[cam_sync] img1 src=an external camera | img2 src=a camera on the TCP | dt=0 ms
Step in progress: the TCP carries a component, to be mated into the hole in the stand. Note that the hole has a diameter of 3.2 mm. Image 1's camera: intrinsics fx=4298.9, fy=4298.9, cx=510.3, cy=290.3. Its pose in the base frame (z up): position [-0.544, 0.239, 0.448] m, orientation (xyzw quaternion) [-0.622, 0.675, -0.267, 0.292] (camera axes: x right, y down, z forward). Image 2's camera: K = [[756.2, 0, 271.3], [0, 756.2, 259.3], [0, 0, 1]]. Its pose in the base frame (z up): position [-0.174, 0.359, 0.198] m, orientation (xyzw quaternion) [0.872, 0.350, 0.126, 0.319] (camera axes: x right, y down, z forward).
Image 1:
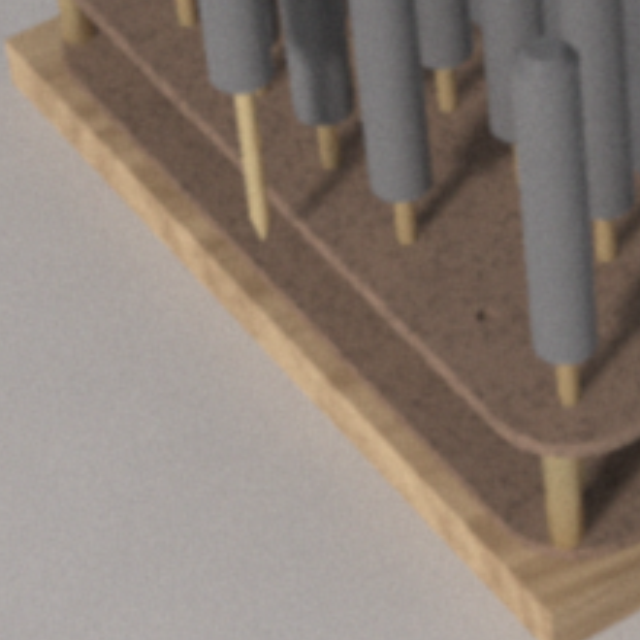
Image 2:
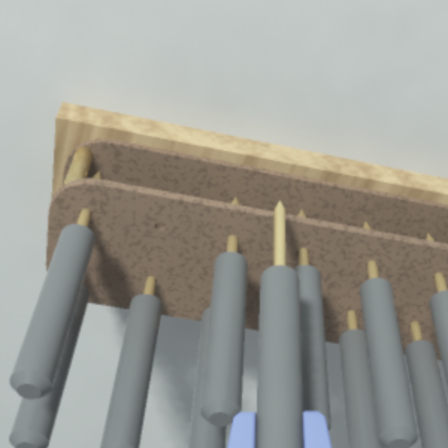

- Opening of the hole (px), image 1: [487, 316]
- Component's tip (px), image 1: [263, 238]
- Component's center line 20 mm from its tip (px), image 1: [250, 133]
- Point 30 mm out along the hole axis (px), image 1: [472, 156]
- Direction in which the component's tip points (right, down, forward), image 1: [0.06, 0.72, 0.69]
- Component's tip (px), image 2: [279, 201]
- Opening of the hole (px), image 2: [160, 226]
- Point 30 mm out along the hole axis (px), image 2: [146, 300]
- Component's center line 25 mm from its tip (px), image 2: [279, 262]
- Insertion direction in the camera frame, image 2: [0.00, -0.64, 0.76]
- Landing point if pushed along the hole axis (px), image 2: [279, 194]
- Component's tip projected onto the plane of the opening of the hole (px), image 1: [266, 255]
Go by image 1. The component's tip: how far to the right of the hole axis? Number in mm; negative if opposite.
-30.1
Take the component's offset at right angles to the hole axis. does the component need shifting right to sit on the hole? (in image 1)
yes
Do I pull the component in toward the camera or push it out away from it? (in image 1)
Pull it in toward the camera, 17.7 mm.
